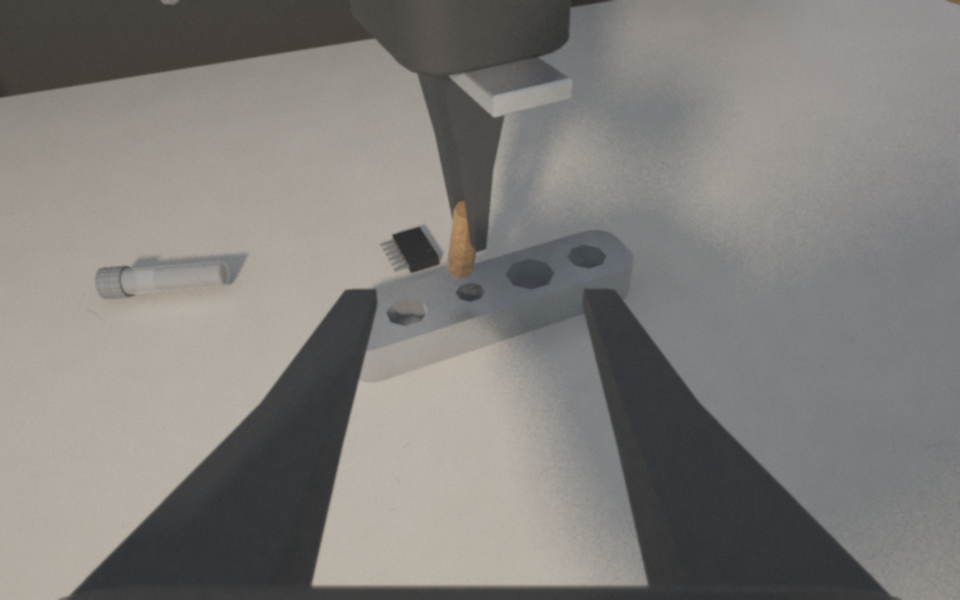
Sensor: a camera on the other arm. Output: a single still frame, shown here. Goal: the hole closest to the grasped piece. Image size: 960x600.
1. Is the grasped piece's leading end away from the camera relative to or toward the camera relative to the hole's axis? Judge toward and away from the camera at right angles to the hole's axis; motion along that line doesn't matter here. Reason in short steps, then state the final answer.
Lower end at (459, 268), hole at (470, 292)
Gap along the axis ≈ 15.7 mm
Pushed straight in, it lands at (462, 295)
Its miss has a component of 2.2 px toward the camera
Scale that way ≈ 1.4 px/mm
Offset = 2.2 / 1.4 = 1.6 mm
Answer: Toward

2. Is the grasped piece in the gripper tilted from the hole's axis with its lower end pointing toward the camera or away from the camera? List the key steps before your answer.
If it were straight, the grasped piece would be seen about 51° from end-on
It's seen about 44° from end-on
Its top leans 51 - 44 = 7° toward the camera, so its lower end points away from the camera
Answer: Away

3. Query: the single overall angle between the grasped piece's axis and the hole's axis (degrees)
13
